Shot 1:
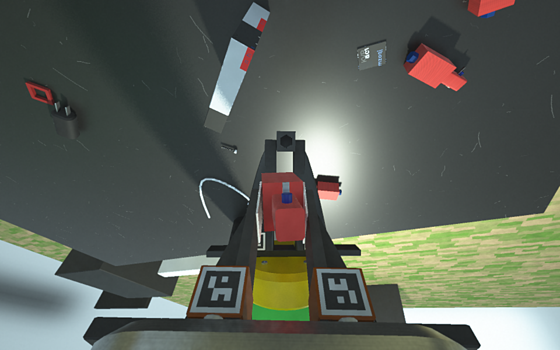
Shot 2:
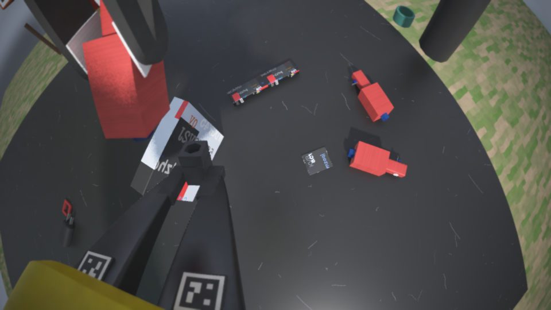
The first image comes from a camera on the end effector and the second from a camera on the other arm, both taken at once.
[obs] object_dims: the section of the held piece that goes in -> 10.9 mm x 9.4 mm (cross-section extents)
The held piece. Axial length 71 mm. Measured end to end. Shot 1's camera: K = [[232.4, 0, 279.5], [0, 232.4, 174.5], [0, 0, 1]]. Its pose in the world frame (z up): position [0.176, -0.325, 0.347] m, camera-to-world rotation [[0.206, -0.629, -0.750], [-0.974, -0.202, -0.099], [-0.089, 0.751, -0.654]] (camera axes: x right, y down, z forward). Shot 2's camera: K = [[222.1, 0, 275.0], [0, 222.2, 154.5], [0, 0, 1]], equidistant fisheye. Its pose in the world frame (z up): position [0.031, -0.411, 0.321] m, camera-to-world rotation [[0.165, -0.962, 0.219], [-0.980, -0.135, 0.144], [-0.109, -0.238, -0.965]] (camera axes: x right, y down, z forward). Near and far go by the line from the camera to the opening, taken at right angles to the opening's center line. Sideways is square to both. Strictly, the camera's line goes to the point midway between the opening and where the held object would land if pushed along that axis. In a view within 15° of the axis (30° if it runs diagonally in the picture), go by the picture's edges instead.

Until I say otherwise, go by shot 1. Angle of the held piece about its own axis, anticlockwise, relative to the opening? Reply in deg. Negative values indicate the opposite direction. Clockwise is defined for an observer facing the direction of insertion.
2

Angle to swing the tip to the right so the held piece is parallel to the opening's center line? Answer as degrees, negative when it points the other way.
3

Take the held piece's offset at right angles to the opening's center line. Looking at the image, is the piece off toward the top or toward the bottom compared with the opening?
It's off toward the bottom of the image.

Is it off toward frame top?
No

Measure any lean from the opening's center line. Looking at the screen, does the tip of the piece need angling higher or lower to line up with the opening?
Higher

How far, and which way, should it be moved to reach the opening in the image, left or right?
8.3 mm right

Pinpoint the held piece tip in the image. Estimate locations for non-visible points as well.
(276, 189)

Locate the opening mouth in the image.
(286, 141)

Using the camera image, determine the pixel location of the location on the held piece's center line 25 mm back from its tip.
(280, 197)

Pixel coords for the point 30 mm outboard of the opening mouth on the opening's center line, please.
(289, 143)

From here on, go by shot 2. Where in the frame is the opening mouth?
(192, 148)

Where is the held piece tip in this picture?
(142, 135)

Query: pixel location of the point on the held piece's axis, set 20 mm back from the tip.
(132, 92)

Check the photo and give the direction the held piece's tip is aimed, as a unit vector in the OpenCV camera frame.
[-0.05, 0.82, 0.57]

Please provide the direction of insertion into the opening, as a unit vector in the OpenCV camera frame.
[0.00, 0.79, 0.61]

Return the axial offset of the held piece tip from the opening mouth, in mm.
29.7

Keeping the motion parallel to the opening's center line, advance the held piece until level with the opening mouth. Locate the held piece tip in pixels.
(162, 185)

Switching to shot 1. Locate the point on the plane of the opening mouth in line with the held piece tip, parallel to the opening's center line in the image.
(275, 180)

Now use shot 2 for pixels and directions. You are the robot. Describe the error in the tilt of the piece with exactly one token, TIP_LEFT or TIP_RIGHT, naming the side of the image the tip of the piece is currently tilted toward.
TIP_LEFT

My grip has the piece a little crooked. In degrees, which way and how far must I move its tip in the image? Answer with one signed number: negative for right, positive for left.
-4°
